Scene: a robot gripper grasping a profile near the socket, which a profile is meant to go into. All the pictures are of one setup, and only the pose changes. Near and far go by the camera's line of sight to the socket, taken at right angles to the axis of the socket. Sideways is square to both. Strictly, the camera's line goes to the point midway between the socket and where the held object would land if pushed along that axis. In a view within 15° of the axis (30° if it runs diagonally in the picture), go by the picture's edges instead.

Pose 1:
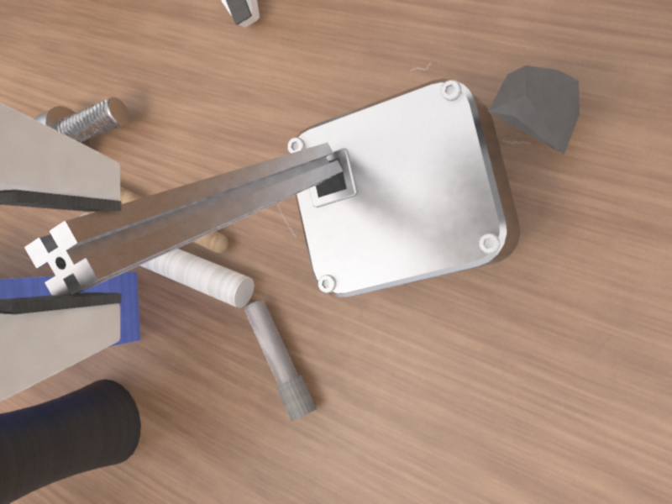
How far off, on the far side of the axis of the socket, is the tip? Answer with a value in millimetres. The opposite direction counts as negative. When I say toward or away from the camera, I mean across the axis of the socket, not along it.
1.9
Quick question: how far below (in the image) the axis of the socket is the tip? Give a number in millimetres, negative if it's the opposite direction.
-3.8
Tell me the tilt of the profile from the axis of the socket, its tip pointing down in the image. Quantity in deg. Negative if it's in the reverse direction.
-13
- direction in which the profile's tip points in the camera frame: [0.35, -0.27, 0.90]

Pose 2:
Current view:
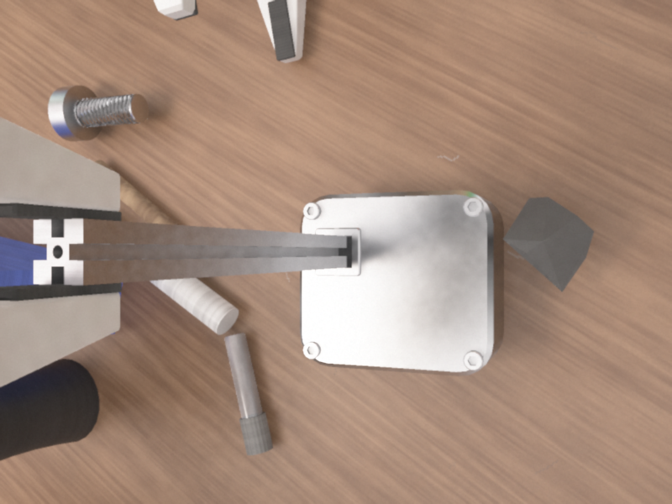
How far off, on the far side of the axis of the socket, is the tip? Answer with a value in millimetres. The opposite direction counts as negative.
0.0
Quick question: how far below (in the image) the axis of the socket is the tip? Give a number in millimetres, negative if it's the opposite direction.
0.0
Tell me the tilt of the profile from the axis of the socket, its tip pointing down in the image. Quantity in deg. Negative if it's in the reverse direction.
0
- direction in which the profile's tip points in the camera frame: [0.38, 0.00, 0.93]

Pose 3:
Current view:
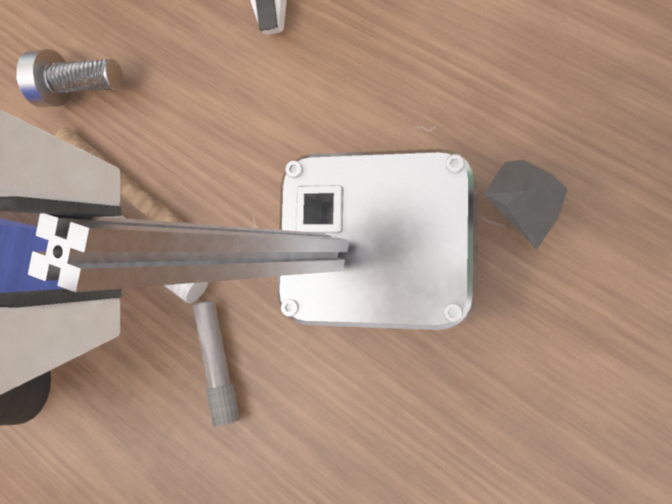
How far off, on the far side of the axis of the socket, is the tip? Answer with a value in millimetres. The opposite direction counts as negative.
-10.3
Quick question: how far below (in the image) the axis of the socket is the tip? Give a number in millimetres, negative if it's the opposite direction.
11.4
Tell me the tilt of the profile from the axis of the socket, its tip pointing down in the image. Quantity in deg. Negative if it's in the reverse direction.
-6
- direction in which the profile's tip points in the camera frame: [0.38, 0.00, 0.93]

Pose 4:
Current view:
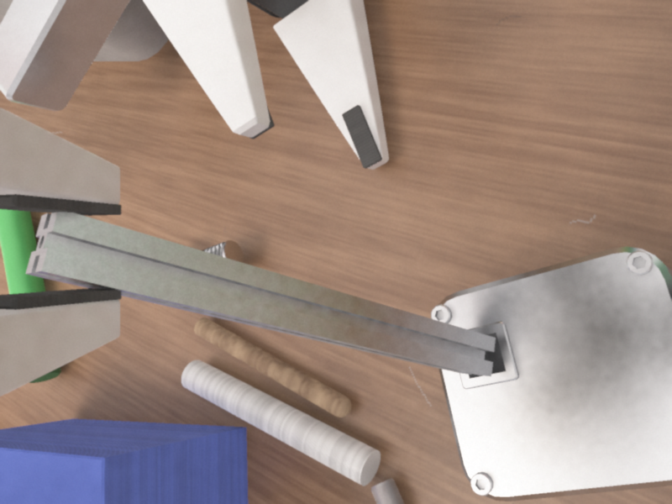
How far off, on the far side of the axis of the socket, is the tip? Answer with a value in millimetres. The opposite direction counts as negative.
-0.1
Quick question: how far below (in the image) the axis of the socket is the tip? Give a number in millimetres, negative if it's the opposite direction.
-0.1
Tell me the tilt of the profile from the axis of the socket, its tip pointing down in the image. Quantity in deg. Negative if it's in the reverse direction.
14
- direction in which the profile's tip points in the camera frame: [0.76, 0.26, 0.59]
